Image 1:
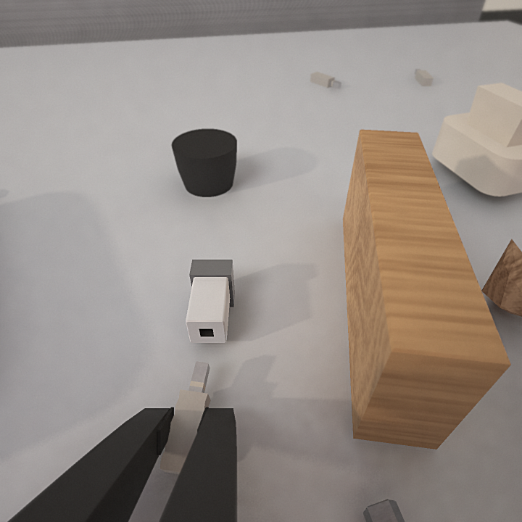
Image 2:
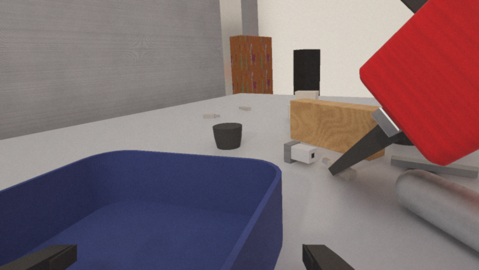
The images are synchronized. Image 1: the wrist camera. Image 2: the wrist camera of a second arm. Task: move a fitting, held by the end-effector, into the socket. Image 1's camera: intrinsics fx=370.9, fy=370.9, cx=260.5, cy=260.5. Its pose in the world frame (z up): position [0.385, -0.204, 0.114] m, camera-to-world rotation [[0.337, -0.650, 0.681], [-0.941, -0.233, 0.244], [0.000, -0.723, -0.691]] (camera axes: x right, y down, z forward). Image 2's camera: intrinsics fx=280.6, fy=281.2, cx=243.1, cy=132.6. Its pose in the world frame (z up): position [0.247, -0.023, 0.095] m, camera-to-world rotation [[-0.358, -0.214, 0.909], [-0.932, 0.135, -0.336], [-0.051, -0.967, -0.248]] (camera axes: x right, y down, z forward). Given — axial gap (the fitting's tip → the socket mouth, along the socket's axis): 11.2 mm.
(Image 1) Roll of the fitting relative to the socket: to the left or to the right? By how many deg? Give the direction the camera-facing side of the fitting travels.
Can't tell exactly from this view: probably between 14 deg left and 19 deg right. A closer look or another angle would help.

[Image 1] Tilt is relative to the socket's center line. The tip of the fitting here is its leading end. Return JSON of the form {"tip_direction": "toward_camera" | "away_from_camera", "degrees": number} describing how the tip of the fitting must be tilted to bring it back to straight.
{"tip_direction": "away_from_camera", "degrees": 12}

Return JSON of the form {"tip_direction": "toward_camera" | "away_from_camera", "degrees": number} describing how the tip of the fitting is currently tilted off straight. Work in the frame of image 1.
{"tip_direction": "toward_camera", "degrees": 12}

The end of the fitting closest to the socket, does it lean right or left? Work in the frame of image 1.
It leans right.

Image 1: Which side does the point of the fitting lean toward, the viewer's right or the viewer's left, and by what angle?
The viewer's right, 6°

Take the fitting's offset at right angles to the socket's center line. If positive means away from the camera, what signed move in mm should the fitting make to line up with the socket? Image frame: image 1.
-1.0 mm

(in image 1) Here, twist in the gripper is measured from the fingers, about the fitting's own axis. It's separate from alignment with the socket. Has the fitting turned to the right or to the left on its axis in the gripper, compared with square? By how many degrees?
Hard to tell from this view: probably between 14 deg left and 20 deg right. A closer look or another angle would help.

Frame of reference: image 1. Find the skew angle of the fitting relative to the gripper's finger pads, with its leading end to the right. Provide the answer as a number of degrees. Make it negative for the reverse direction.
8
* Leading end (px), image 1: (203, 364)
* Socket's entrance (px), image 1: (206, 332)
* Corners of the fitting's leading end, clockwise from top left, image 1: (195, 361), (208, 362), (210, 367), (197, 365)
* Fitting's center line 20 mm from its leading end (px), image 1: (186, 432)
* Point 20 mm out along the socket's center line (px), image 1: (199, 389)
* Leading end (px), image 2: (323, 159)
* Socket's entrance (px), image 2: (312, 155)
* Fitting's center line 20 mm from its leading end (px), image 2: (342, 170)
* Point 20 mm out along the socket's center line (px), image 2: (332, 160)
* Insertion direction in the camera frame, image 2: [-0.65, -0.16, 0.74]
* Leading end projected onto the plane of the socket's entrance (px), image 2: (312, 156)
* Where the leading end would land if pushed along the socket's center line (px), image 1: (206, 334)

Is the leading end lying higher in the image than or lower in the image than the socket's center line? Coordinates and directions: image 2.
Lower

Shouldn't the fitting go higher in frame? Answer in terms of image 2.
Yes
